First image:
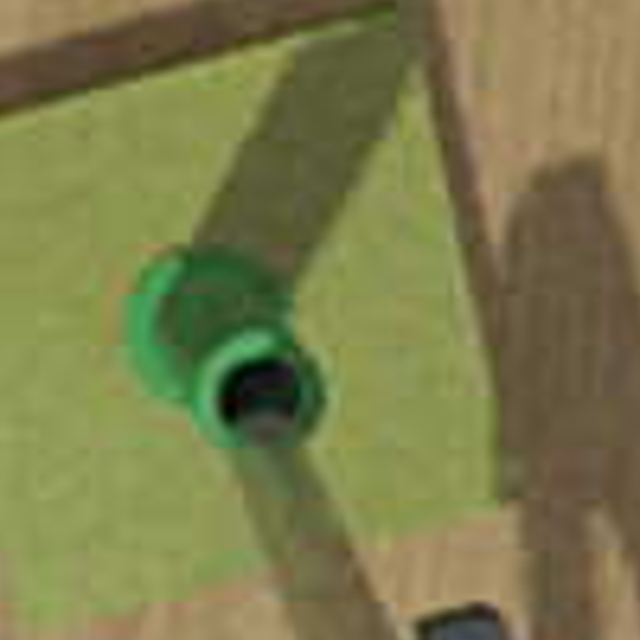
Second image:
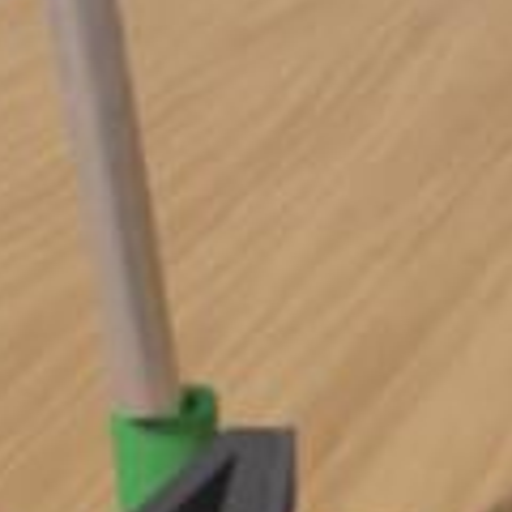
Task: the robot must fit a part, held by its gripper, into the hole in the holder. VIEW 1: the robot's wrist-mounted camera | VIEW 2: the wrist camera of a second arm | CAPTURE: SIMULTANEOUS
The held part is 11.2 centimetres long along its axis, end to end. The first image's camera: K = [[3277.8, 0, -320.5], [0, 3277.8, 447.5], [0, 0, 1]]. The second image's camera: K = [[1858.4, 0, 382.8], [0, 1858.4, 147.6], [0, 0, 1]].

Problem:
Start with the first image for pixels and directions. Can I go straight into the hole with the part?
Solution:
Not yet. Swing the part's tail end 3.4 deg right, pivoting on its leading end. Shift the part 0.0039 m up in the image. Then guide it straight in.
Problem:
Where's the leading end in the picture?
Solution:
[264, 451]
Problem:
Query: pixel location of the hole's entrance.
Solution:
[260, 397]
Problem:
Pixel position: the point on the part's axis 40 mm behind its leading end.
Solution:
[331, 611]
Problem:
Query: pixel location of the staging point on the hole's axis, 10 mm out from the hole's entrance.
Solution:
[282, 427]
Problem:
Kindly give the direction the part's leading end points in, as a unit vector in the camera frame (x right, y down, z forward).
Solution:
[0.06, -0.26, 0.96]
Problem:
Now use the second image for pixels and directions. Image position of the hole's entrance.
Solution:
[163, 403]
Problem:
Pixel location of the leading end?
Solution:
[148, 402]
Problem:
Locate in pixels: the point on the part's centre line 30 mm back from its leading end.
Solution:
[97, 93]
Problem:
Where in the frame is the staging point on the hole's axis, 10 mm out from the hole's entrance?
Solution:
[154, 304]
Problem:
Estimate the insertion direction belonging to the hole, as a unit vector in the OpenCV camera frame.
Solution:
[0.05, 0.96, 0.28]
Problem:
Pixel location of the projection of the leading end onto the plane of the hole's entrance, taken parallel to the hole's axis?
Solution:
[150, 420]
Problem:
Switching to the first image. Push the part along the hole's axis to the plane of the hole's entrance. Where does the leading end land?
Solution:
[260, 446]
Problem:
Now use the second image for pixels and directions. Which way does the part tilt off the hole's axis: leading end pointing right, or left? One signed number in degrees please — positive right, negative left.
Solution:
3.7
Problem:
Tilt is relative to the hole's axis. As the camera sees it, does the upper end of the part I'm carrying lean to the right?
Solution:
No
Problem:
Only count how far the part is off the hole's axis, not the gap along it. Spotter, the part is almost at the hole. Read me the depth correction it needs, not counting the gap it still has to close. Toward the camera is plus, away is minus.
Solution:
-3.6 mm
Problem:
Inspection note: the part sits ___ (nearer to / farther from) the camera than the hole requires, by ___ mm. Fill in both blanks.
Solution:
Nearer to, 3.6 mm
